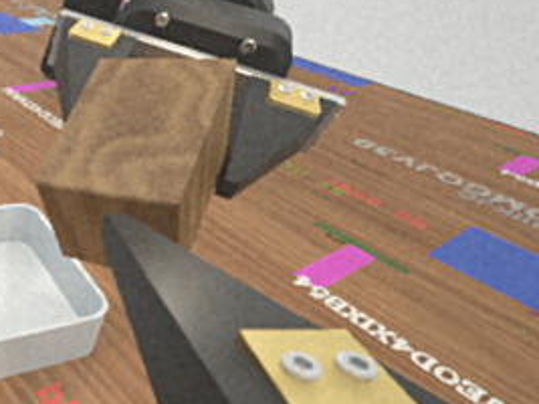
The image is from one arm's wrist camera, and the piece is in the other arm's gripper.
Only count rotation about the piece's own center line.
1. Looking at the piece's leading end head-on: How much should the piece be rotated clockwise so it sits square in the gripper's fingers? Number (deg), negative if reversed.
20
